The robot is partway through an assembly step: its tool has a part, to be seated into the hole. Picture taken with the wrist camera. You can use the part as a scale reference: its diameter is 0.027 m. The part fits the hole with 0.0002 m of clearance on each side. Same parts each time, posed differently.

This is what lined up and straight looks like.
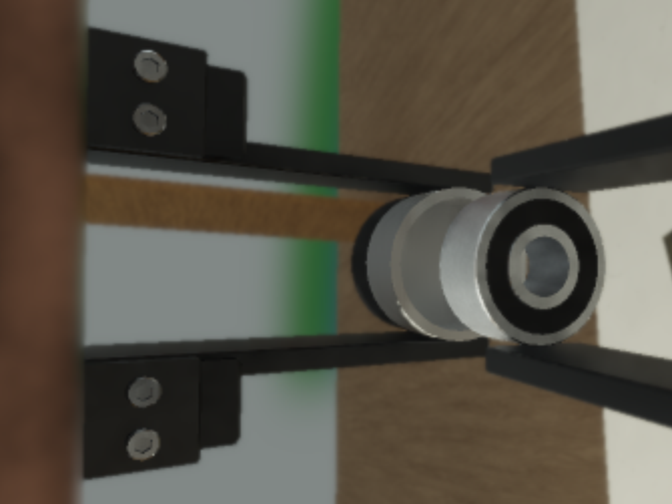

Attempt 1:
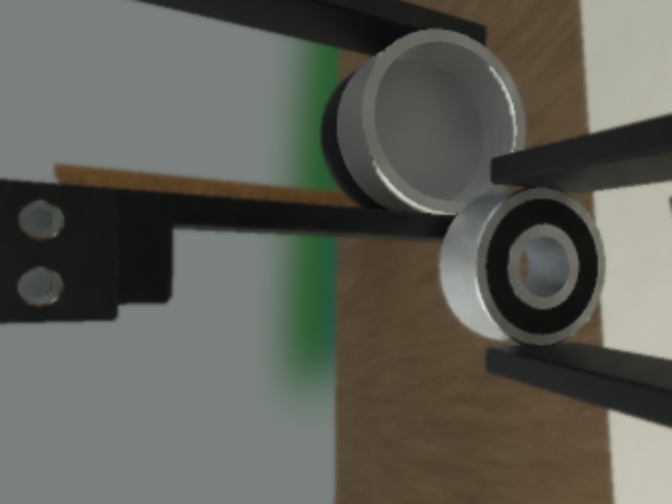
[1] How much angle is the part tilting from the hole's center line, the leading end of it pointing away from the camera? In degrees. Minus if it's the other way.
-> 0.0
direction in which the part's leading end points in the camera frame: [-0.53, -0.02, 0.85]
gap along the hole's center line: 0.2 mm

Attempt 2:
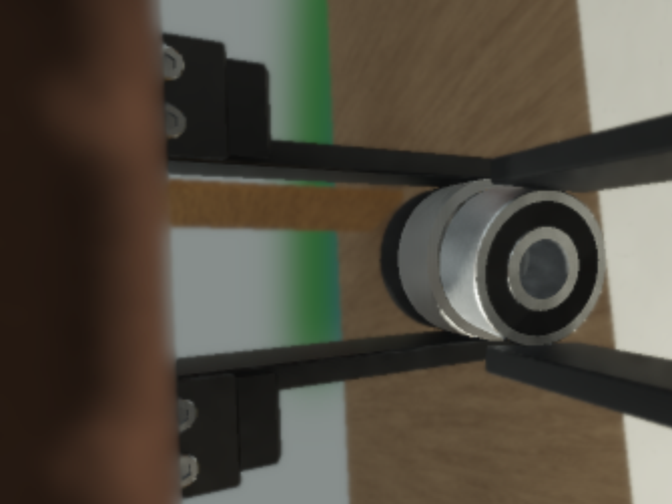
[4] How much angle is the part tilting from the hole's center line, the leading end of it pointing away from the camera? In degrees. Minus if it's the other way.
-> +0.2
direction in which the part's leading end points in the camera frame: [-0.52, -0.15, 0.84]
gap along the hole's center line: 6.5 mm

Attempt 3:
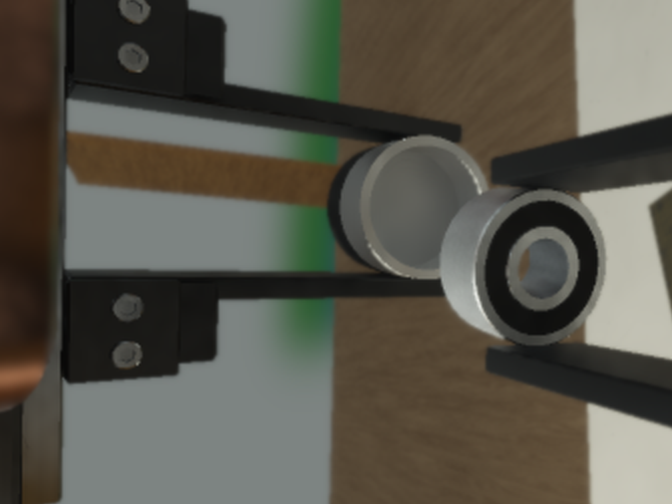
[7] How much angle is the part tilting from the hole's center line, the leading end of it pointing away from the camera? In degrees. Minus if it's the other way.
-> +1.1
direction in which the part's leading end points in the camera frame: [-0.51, -0.12, 0.85]
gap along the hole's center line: 30.4 mm

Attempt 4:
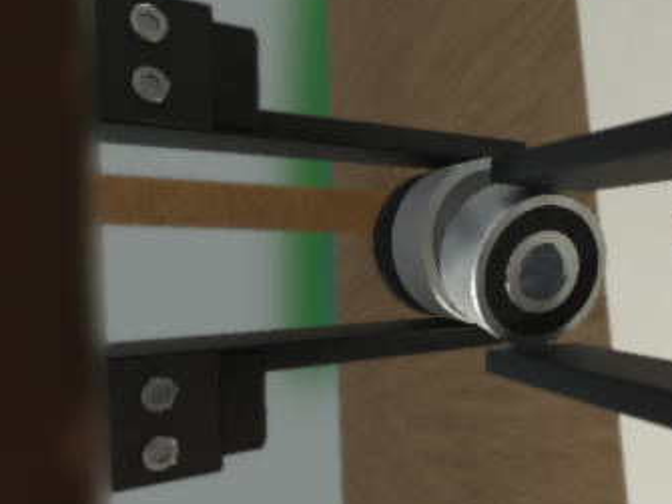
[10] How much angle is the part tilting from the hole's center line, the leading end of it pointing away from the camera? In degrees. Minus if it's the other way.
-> +1.4
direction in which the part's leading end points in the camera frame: [-0.50, -0.26, 0.83]
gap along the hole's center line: 3.3 mm

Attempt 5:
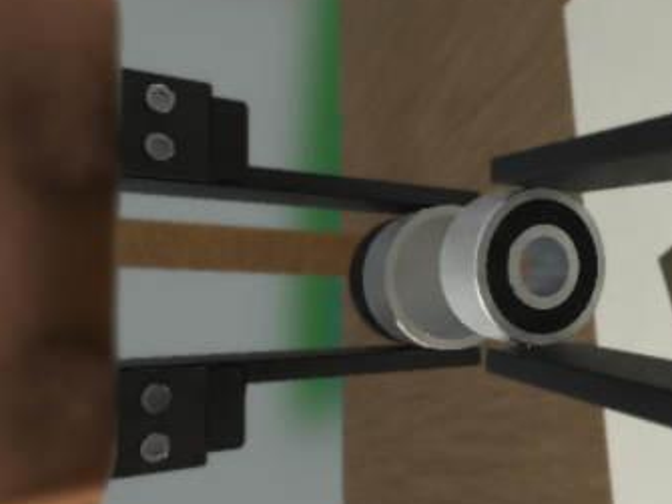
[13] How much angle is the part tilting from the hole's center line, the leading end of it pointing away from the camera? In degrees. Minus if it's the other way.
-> -0.1
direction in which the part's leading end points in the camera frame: [-0.53, -0.03, 0.85]
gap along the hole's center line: 25.3 mm

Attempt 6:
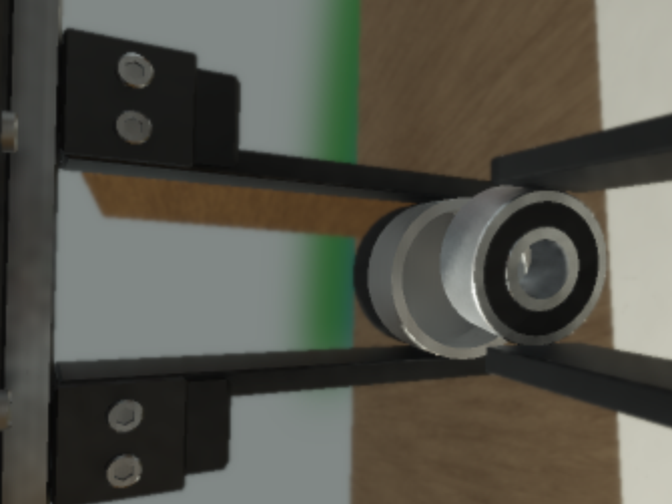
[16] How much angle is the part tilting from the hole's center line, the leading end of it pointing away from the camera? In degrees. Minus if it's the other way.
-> +0.1
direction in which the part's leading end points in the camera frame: [-0.49, -0.16, 0.86]
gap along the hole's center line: 10.2 mm
